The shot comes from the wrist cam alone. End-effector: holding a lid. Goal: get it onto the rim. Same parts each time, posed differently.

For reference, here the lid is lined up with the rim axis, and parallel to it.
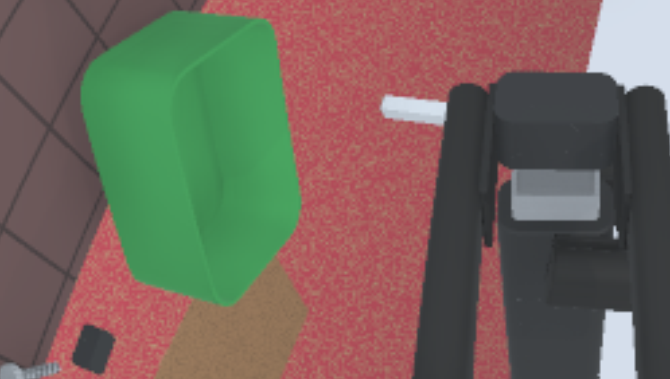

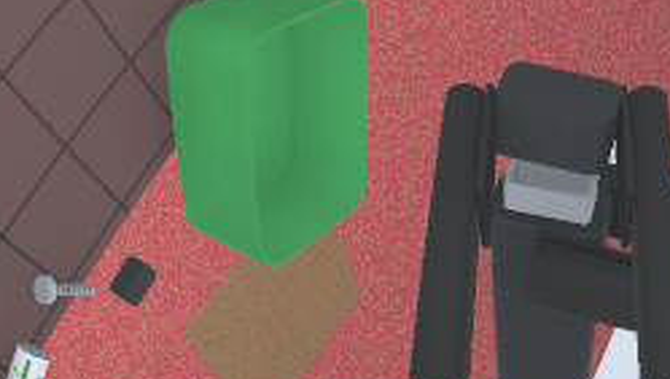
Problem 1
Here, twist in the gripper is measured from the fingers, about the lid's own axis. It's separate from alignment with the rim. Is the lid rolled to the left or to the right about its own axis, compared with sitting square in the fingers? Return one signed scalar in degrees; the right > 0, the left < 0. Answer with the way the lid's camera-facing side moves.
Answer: -13
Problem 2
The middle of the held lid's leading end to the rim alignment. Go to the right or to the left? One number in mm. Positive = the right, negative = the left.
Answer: 0.0
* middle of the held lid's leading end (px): (553, 144)
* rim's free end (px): (551, 175)
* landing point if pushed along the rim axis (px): (551, 175)

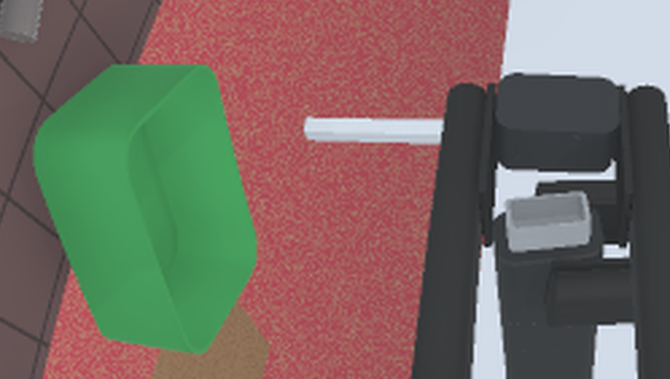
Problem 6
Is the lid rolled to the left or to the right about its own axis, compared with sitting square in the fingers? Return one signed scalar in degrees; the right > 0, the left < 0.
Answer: 0
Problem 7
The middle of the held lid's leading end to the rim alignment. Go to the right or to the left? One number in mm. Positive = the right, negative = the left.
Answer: -1.5
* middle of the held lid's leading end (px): (554, 144)
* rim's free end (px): (547, 210)
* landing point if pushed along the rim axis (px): (554, 217)

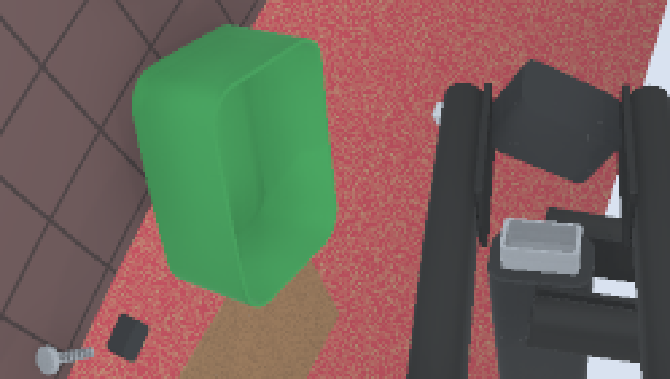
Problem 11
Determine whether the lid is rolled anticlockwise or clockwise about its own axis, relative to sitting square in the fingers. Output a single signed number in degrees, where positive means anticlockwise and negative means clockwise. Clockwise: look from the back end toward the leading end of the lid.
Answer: -1
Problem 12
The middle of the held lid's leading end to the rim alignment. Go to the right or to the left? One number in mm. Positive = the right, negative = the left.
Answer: 0.3
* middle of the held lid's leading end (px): (538, 142)
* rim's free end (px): (541, 236)
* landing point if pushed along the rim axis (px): (540, 245)

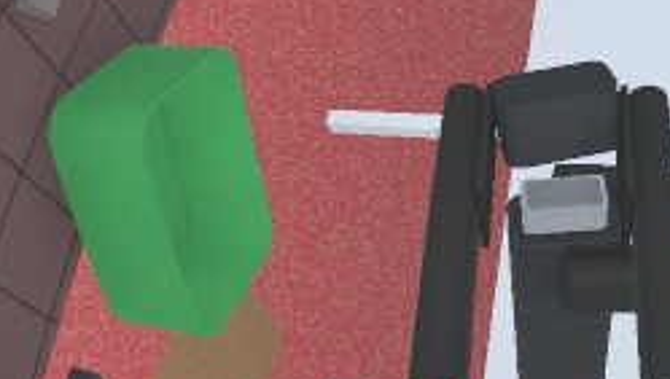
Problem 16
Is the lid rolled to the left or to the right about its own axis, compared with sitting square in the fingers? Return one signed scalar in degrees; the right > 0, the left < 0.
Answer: 13
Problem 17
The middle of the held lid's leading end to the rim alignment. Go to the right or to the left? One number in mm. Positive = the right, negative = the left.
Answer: 1.0
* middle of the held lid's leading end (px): (559, 143)
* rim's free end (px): (563, 192)
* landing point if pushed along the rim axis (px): (559, 204)

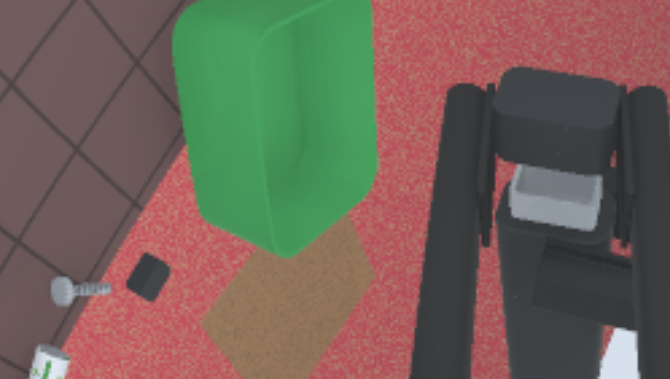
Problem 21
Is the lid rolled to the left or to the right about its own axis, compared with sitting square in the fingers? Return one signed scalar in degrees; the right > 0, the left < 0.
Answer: -12
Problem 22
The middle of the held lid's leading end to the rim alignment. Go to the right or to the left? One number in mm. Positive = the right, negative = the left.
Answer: 0.0
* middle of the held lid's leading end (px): (556, 145)
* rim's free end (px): (556, 184)
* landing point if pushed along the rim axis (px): (556, 184)

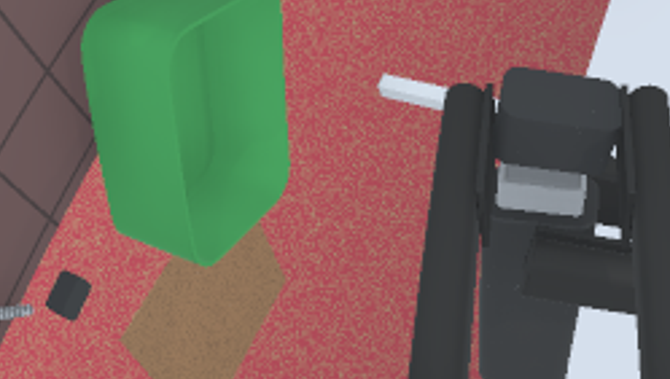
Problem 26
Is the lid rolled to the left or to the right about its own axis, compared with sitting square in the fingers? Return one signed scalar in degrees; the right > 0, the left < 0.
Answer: 0
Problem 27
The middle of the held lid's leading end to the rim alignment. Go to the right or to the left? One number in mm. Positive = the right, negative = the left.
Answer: -0.7
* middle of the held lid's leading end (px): (549, 144)
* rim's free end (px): (543, 171)
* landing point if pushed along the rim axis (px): (545, 178)

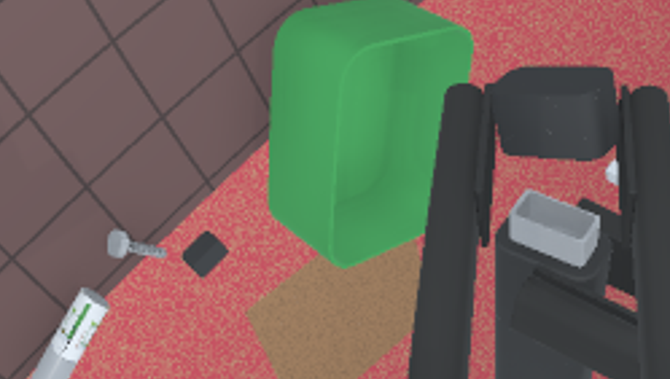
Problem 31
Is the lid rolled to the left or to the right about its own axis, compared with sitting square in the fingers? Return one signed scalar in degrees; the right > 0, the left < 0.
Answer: -27
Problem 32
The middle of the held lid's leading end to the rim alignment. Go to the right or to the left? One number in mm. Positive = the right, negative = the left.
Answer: -0.3
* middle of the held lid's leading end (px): (562, 142)
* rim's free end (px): (555, 215)
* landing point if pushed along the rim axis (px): (555, 223)
